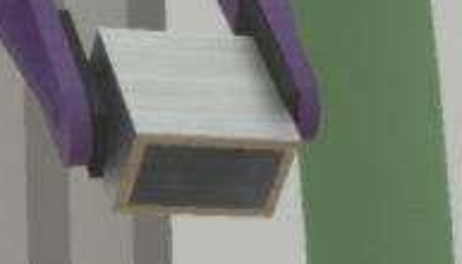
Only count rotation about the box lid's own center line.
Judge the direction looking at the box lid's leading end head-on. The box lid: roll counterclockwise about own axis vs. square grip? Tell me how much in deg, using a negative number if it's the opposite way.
-11
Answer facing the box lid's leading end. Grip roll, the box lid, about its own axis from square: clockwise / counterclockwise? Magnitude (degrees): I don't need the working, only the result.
11 degrees clockwise
